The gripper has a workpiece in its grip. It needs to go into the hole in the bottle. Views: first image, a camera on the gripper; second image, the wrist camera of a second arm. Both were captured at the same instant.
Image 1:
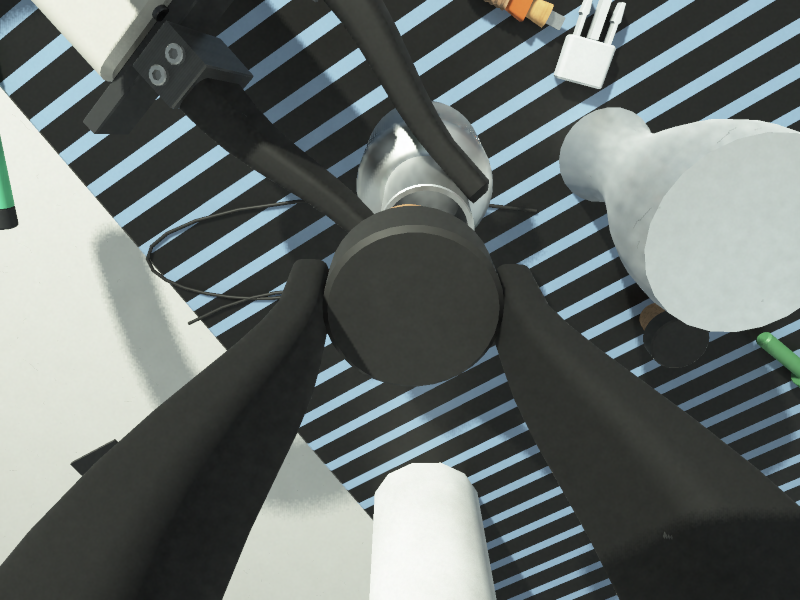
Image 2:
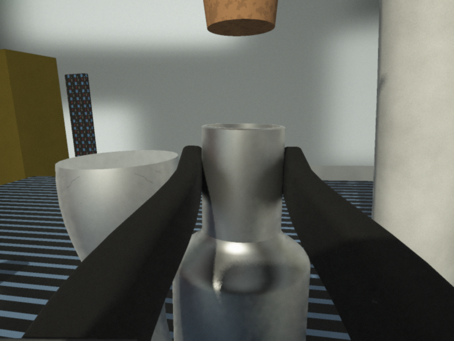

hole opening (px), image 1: (426, 231)
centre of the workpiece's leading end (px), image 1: (408, 244)
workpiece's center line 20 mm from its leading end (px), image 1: (411, 279)
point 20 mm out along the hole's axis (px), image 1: (427, 259)
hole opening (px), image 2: (243, 125)
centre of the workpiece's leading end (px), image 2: (240, 28)
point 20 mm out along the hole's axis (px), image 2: (244, 61)
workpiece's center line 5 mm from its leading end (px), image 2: (240, 9)
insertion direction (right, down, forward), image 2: [-0.01, 0.98, 0.20]
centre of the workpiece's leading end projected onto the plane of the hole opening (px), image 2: (239, 127)
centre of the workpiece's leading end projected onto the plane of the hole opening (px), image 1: (409, 207)
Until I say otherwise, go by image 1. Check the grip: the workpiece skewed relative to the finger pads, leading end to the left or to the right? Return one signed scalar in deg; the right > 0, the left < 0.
0
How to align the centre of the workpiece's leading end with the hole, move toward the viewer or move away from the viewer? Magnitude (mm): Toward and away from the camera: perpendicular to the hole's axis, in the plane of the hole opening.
7.0 mm away
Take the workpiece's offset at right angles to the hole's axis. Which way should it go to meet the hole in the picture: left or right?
Right
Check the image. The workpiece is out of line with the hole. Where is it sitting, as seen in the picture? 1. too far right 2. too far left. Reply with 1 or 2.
2
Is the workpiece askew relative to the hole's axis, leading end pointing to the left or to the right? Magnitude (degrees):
2° left
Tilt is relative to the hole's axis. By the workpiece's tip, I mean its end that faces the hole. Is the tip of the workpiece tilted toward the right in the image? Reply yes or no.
no
